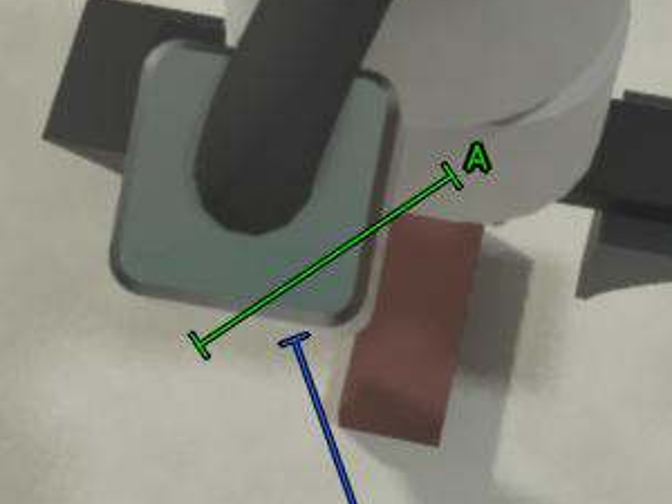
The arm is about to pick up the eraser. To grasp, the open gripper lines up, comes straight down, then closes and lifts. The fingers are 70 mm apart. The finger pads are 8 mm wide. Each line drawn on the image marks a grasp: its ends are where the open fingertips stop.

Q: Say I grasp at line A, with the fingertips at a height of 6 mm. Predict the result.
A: A finger catches its edge, and pushes it aside.
